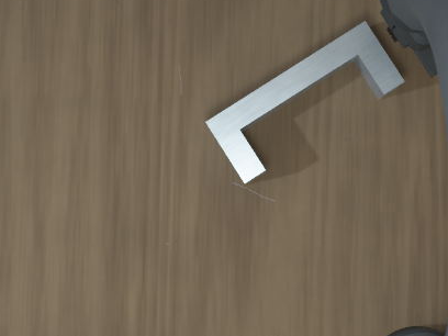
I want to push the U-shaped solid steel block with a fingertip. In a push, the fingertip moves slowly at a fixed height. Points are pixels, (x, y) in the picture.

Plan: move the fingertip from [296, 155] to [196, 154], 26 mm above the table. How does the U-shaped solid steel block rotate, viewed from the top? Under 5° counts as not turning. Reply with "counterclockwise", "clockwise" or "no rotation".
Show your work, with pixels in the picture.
In the picture, it goes mostly left.
The center of mass is at [297, 94].
The push's line passes below the center of mass.
Pushing left, below the center of mass, turns it clockwise.
Answer: clockwise
